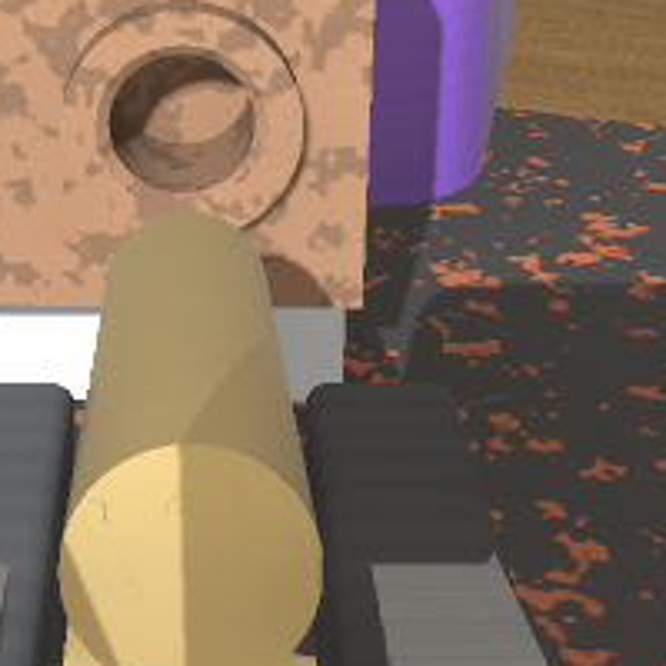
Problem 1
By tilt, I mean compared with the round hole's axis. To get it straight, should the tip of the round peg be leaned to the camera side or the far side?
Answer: Lean it 10° to the camera side.

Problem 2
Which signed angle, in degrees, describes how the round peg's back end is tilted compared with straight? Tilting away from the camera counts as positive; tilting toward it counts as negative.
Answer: -10°

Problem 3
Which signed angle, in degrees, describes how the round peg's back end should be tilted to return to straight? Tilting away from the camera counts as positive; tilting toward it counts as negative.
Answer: +10°

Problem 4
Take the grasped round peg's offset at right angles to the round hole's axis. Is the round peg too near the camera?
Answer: No
